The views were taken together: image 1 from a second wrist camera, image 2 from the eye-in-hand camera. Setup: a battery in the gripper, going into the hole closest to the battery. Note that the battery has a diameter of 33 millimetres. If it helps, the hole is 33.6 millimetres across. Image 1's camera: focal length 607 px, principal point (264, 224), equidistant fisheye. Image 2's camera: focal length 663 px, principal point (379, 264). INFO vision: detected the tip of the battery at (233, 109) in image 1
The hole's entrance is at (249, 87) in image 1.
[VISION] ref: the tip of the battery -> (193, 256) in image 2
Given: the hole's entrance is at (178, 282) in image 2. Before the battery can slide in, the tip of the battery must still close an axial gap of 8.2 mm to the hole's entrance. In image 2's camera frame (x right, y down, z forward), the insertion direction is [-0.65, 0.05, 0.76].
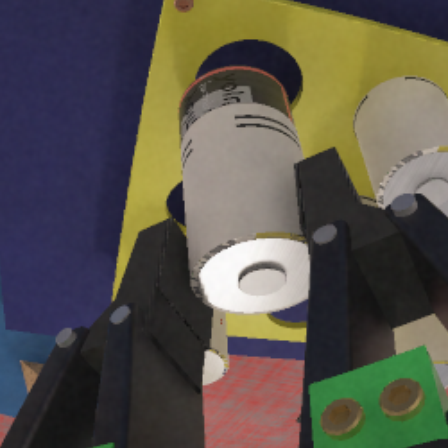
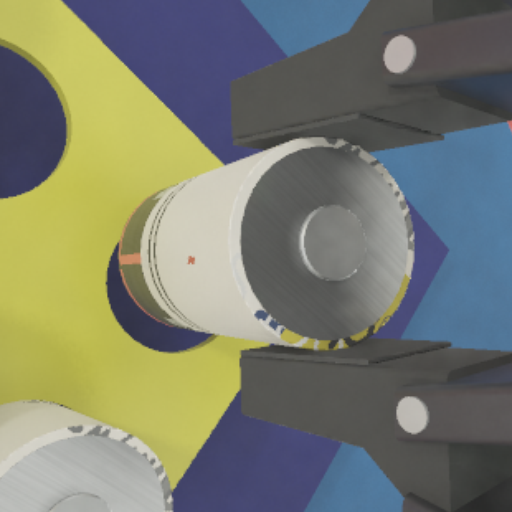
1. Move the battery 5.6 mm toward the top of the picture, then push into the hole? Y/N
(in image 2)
No. That move goes the wrong way. Swing the battery's rear end 6 degrees further from the camera, pivoting on its tip. Shift the battery 5.6 mm toward the bottom of the picture. Then slide it straight in.
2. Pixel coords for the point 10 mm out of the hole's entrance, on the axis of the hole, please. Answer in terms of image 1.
(251, 105)
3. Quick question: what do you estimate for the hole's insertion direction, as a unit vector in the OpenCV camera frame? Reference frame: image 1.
[-0.08, -0.72, 0.69]
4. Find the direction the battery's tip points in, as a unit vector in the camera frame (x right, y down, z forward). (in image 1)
[-0.14, -0.77, 0.63]
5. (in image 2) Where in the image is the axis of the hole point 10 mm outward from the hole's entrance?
(197, 281)
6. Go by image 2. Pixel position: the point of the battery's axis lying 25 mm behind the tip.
(237, 252)
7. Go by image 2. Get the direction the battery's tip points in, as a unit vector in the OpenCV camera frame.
[-0.58, 0.02, 0.82]
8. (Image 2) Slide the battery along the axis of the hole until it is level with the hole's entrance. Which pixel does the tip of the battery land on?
(177, 258)
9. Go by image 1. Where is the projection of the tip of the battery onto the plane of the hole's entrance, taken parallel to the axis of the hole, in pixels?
(232, 94)
